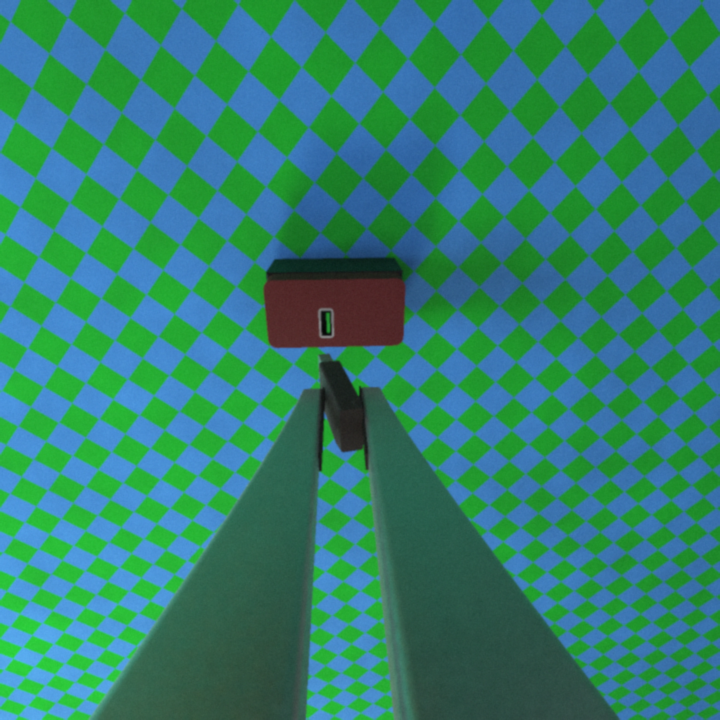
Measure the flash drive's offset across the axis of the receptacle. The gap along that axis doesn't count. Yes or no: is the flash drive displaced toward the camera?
No
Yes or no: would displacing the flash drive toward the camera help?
Yes
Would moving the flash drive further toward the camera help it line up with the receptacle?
Yes
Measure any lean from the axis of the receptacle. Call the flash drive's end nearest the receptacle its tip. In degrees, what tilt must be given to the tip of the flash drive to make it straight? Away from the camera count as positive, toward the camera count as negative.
-2°
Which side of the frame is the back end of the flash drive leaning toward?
Right
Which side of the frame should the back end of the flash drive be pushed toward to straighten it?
Left
